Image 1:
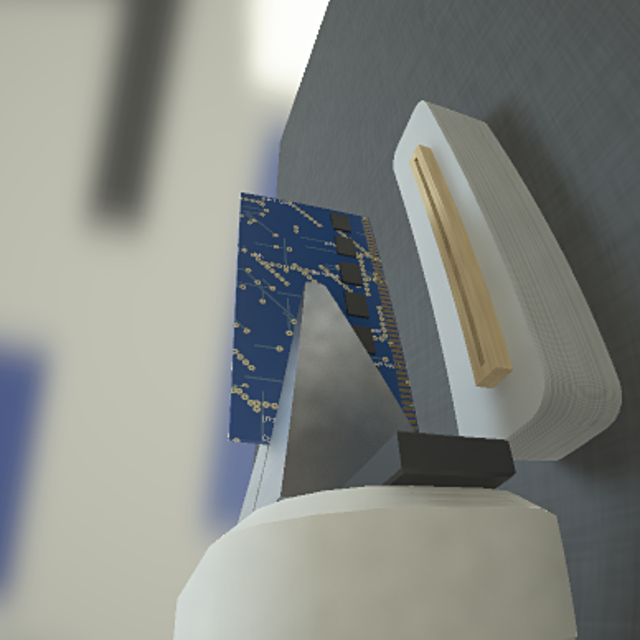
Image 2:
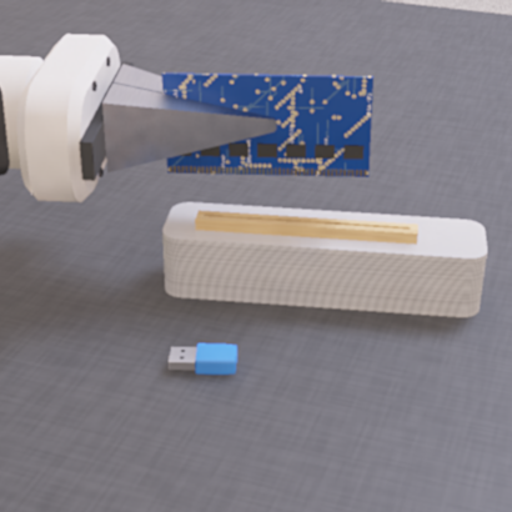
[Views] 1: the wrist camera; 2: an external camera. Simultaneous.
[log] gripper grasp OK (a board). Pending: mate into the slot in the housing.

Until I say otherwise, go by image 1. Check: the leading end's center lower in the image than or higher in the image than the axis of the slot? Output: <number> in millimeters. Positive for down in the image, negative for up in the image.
+27.6
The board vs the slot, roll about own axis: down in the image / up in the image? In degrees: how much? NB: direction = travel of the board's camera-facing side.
up, 3°
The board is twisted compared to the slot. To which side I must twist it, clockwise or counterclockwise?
Clockwise
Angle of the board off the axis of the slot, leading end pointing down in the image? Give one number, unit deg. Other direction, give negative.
-1
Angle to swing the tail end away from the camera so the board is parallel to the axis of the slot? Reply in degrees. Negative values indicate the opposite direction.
+1
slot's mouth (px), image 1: x=445, y=239
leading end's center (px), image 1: x=393, y=313
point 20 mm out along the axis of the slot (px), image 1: x=392, y=226
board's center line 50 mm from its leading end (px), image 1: x=240, y=288
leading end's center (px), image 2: x=267, y=174
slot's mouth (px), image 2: x=306, y=221
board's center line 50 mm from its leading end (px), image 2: x=267, y=77
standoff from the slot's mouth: 15.3 mm
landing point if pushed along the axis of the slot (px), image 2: x=267, y=202
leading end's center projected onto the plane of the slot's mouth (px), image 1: x=433, y=321
